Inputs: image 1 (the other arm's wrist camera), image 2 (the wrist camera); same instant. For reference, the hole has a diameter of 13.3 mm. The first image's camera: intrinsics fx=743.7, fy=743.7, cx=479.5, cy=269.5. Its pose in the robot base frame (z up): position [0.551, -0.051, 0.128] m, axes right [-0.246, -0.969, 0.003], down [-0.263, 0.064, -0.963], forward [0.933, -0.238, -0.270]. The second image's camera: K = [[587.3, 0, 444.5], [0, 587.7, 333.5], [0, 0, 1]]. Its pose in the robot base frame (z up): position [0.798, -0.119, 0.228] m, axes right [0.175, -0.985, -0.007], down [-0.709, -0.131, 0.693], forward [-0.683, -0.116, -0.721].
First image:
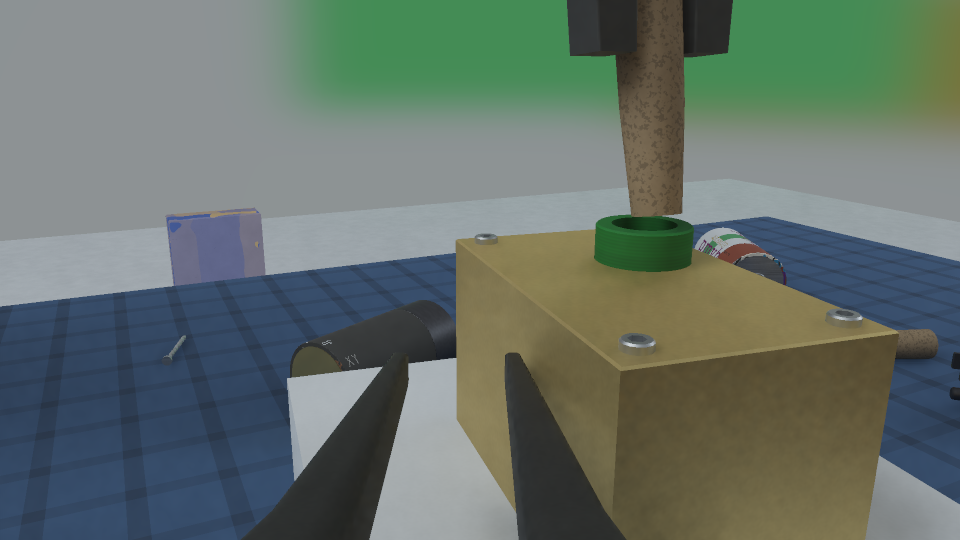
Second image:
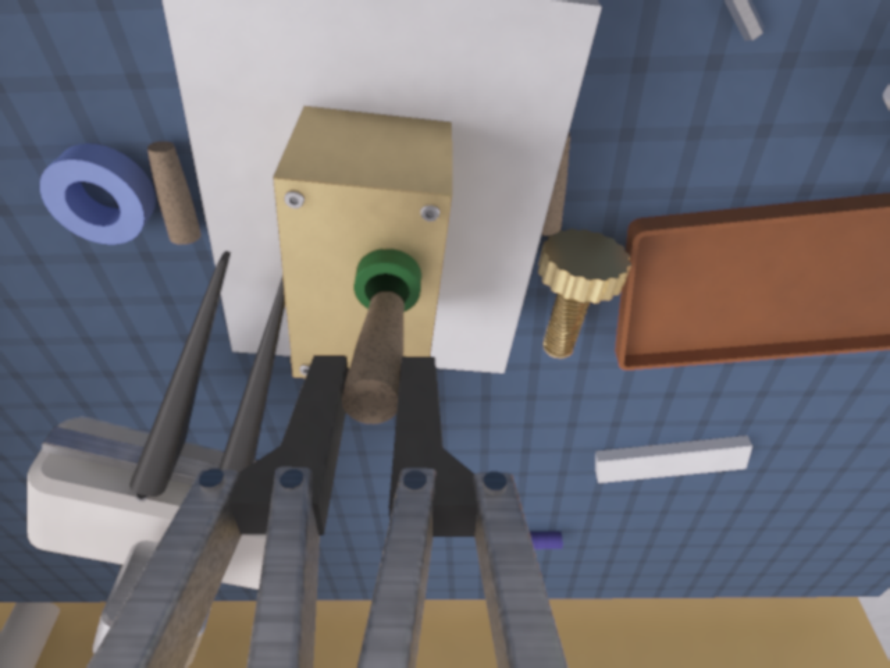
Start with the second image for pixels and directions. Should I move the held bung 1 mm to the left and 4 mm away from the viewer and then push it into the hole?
Not yet. That move goes the wrong way. Tilt the held bung's tail end 10 degrees away from the viewer, pivoting on its leading end. Move the held bung 1 mm to the left and 4 mm toward the viewer. Then guide it straight in.
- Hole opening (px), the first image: (644, 223)
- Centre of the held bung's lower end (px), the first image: (656, 214)
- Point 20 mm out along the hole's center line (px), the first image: (650, 124)
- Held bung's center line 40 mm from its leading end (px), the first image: (647, 7)
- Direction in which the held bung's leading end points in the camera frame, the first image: [0.07, 0.99, 0.11]
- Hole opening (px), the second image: (387, 291)
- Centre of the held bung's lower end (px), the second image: (387, 306)
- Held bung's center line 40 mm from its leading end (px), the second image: (371, 394)
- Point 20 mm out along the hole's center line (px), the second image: (381, 339)
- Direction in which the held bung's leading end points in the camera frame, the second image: [0.01, -0.55, 0.83]
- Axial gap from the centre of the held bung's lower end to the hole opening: 3 mm
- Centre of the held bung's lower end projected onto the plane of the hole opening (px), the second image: (387, 301)
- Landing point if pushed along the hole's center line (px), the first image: (655, 227)

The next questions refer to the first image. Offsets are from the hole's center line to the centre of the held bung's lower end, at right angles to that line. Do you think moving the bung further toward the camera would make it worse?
Yes
